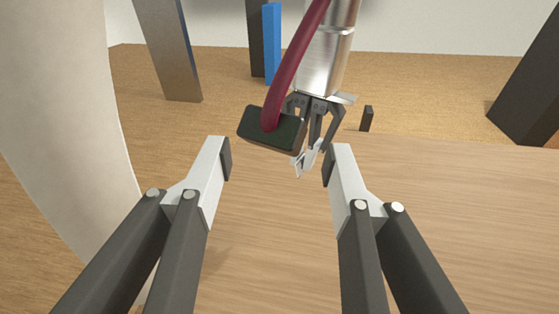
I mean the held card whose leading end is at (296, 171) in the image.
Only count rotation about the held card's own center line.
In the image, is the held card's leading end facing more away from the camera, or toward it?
toward

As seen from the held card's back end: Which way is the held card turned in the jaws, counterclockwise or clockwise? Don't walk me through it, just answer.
clockwise
